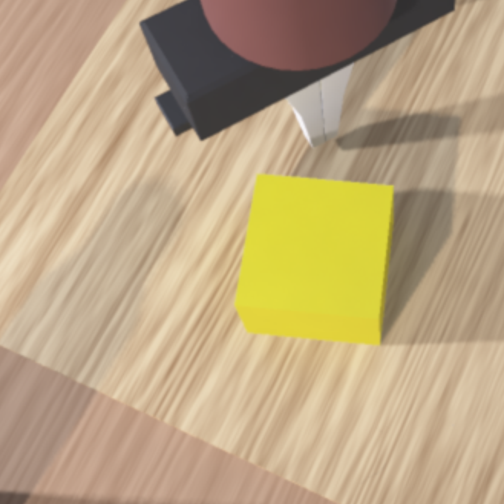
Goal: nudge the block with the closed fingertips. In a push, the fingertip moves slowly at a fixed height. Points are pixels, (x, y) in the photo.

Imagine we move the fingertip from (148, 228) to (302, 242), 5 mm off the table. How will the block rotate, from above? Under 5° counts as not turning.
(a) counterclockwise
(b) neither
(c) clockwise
c

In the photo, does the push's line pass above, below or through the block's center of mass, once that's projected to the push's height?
Above it
